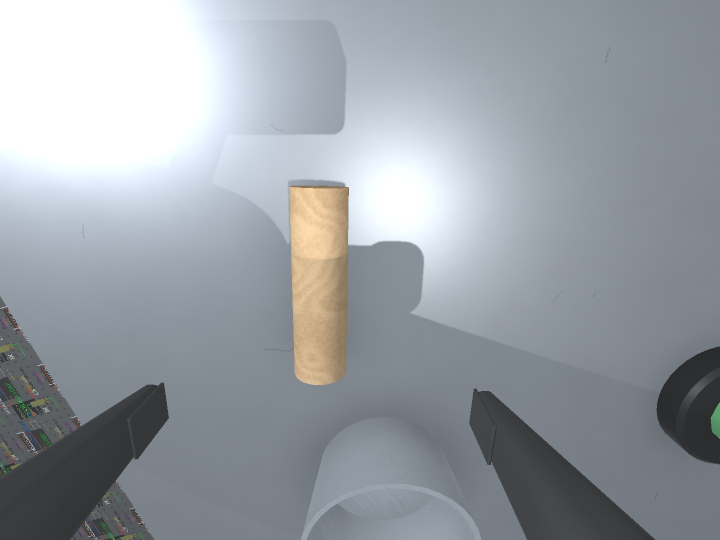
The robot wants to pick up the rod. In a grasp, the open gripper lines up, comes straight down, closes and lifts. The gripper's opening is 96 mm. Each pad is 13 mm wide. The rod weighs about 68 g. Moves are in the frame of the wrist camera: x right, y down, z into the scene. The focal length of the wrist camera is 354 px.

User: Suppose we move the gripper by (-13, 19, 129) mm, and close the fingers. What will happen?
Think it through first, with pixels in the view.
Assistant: Open fingertips: (252, 358) and (393, 361)
Their height above the table: 15 mm
Way in: clear.
The fingers overlap it by 20 mm from their tips.
Width at the pads: 34 mm
Once gripped, the pads press on it head-on.
Weight: about 68 g
Center of mass: (320, 285), 56 mm horizontally from the middle of where it's gripped
The pads can hold that.
Answer: It's held firmly, and lifts cleanly.

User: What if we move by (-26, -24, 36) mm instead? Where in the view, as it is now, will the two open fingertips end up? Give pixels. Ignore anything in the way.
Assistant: (151, 311) and (382, 316)

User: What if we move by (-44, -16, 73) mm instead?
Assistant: (159, 318) and (343, 322)

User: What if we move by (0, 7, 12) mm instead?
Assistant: (185, 406) and (460, 411)

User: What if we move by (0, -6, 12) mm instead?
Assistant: (185, 369) and (460, 375)

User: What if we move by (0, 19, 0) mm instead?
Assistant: (166, 461) and (471, 466)

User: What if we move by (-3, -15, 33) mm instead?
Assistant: (202, 333) and (437, 338)

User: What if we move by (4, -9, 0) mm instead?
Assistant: (178, 370) and (483, 376)

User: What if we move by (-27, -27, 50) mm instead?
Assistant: (167, 300) and (378, 304)
